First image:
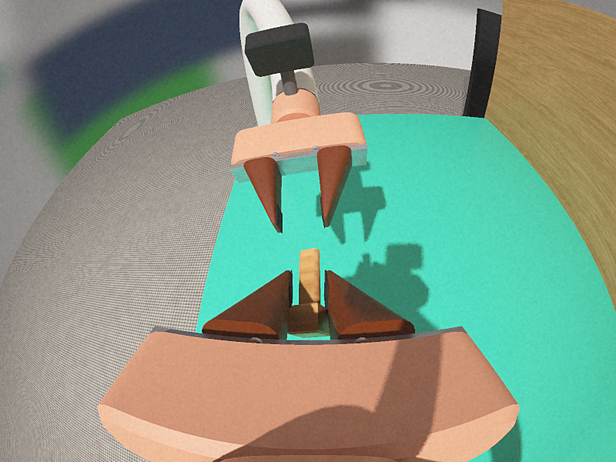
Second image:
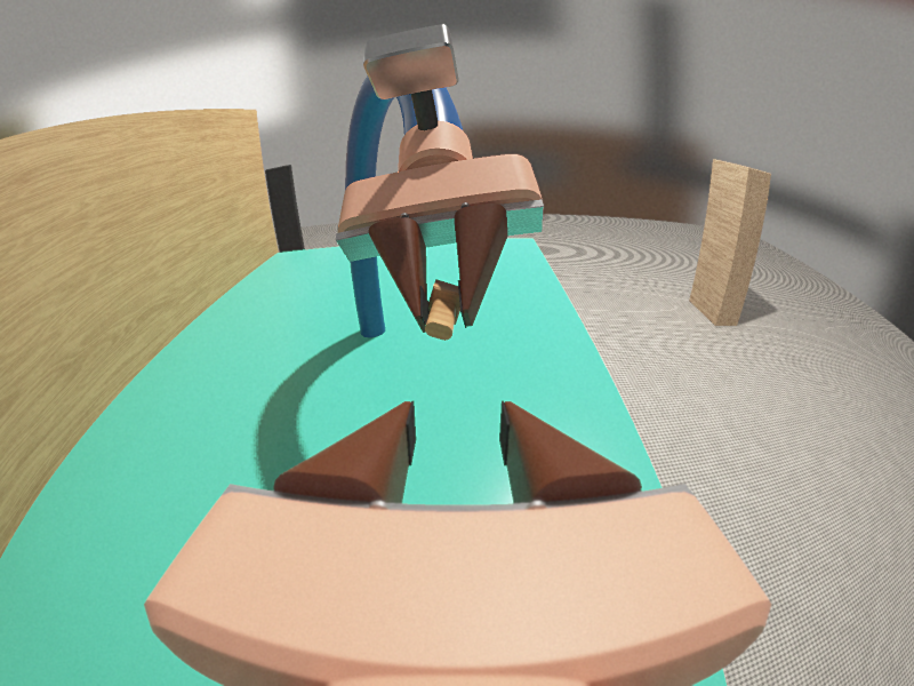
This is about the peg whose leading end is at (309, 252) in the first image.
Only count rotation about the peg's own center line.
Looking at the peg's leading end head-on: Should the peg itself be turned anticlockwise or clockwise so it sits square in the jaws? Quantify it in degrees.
Anticlockwise, 26°
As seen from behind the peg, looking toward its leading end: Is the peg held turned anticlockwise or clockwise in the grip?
Anticlockwise
